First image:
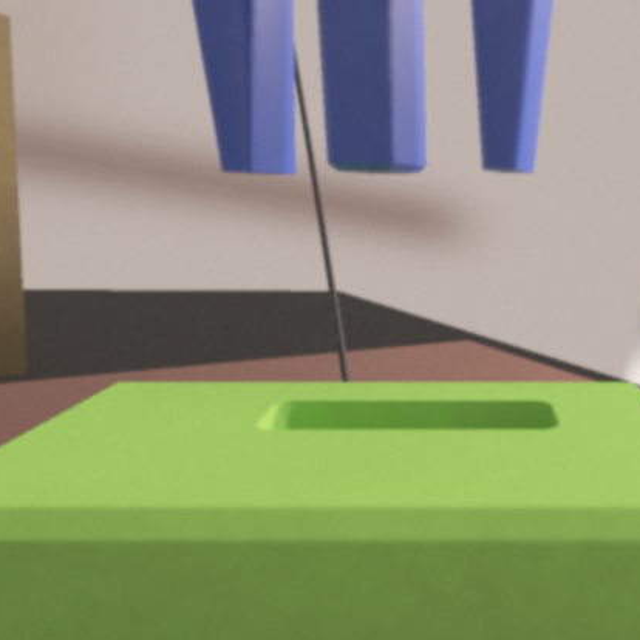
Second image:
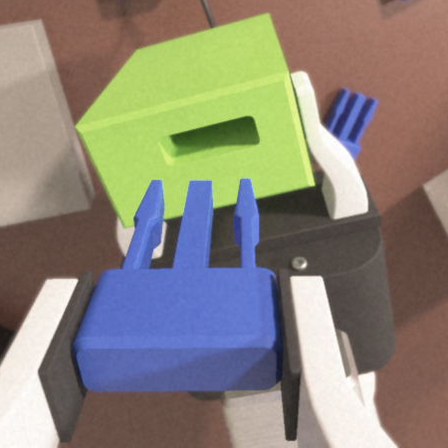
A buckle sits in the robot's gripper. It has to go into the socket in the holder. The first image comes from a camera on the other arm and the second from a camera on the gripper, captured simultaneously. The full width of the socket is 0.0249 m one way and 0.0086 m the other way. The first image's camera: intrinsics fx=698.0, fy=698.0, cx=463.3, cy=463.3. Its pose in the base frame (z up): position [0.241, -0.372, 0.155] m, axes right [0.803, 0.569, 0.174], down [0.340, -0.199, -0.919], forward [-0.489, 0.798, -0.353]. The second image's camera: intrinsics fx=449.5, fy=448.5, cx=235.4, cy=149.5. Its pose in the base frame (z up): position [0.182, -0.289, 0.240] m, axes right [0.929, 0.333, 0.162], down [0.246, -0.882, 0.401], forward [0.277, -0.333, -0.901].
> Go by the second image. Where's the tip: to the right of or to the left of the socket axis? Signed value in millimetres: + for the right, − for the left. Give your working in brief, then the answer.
Tip at x=201, y=193, socket at x=209, y=141
Gap along the axis ≈ 19.1 mm
Pushed straight in, it lands at x=207, y=153
Its miss has a component of 0.4 px to the left
Scale that way ≈ 3.97 px/mm
Offset = 0.4 / 3.97 = 0.1 mm
=> -0.1

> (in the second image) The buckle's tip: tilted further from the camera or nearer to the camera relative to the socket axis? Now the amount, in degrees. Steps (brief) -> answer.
Tip at x=201, y=193
30 mm back along its center line: x=187, y=296
If it were straight, that would be at x=187, y=296
The difference has a component of 0.0 px further from the camera
At about 4.74 px/mm, that's 0.0 / 4.74 = 0.0 mm
Its back end leans asin(0.0 / 30) = 0° that way
=> 0 degrees

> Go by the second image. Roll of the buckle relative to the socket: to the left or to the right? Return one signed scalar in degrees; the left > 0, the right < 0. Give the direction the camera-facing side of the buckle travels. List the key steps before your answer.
Across its tip, its midline runs from x=152, y=194 to x=251, y=193
Matched to the socket, that would run from x=155, y=204 to x=249, y=182
So it's rolled about 14° to the right
=> -14

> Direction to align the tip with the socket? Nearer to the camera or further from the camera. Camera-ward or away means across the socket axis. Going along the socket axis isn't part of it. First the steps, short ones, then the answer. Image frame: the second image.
The second image: tip at x=201, y=193, socket at x=209, y=141
The first image: tip at x=379, y=172, socket at x=410, y=413
Let g be the gap along the axis, d the offset away from the second image's camera, and s the offset to the right in the second image
s ≈ -0.1 mm
In the second image it looks 11.5 mm out along the axis: 0.44 g + 0.9 d = 11.5
In the first image it looks 17.3 mm out along the axis: 0.96 g - 0.26 d - 0.14 s = 17.3
Solving: g = 19.0 mm, d = 3.5 mm
=> Nearer

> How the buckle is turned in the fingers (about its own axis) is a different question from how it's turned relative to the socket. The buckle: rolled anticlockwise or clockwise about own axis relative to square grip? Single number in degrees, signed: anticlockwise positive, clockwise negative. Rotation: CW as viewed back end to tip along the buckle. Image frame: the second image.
0
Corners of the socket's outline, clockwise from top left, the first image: x=278, y=400, x=549, y=400, x=562, y=429, x=251, y=429
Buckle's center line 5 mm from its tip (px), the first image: x=376, y=94
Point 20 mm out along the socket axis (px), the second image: x=203, y=182
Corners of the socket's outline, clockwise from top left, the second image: x=156, y=138, x=253, y=113, x=261, y=144, x=168, y=167
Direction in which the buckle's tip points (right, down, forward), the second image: [0.01, -0.45, 0.89]
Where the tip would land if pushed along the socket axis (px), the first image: x=390, y=425

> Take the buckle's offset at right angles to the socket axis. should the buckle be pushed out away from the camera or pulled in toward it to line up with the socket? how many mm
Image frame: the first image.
pushed out away from the camera, 3.0 mm

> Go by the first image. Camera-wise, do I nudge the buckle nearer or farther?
farther
